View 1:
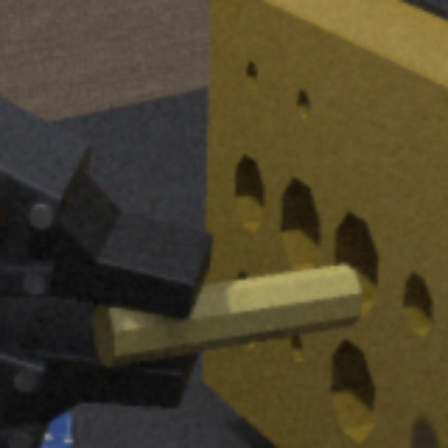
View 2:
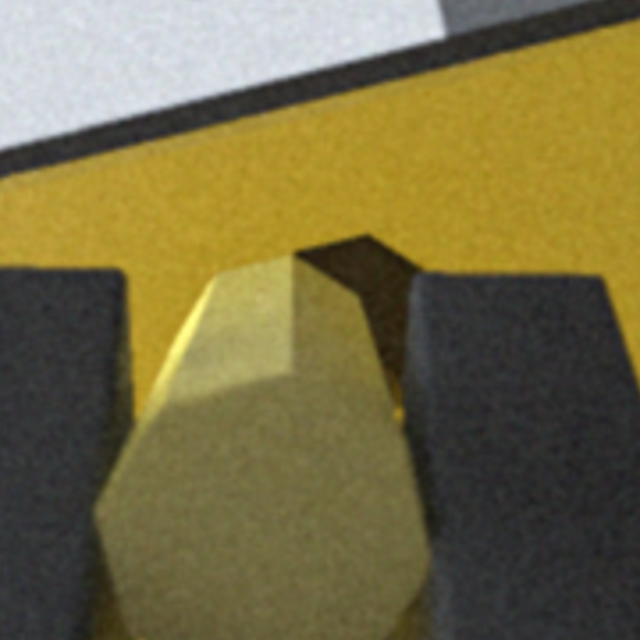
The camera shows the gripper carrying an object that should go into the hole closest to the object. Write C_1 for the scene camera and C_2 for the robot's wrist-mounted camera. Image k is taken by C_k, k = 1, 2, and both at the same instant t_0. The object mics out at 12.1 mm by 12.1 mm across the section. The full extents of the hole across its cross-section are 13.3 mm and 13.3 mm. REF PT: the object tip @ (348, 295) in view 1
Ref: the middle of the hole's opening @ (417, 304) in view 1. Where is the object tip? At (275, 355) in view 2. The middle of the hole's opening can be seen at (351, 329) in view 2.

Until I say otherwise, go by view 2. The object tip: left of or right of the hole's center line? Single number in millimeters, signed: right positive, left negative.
-6

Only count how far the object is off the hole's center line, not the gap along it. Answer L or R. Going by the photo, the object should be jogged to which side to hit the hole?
R
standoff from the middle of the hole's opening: 17 mm

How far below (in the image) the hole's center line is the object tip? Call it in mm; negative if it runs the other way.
0

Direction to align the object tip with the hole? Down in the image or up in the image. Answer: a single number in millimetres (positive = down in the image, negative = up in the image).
0
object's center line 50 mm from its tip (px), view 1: (120, 331)
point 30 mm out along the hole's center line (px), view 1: (290, 326)
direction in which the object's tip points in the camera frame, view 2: [0.04, -0.25, 0.97]
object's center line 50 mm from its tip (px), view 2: (265, 519)

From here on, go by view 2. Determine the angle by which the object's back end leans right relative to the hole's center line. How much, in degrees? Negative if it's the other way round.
-0.3
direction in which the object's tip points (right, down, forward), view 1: [0.83, -0.03, 0.56]
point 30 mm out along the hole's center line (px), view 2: (369, 389)
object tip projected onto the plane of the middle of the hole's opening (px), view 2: (276, 324)
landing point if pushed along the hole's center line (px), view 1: (422, 283)
